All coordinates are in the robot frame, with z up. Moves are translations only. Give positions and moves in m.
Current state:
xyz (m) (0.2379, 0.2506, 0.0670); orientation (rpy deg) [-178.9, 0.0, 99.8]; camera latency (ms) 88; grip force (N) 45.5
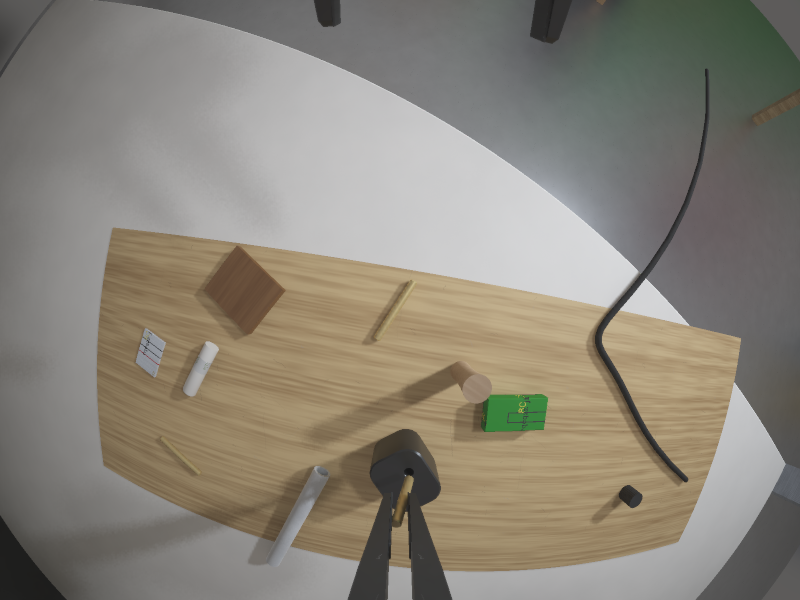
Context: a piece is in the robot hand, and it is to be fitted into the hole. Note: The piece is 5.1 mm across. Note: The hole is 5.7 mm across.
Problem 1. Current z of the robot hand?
0.0670
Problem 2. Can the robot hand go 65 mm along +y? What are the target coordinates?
(0.2379, 0.3156, 0.0670)
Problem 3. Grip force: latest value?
45.5 N
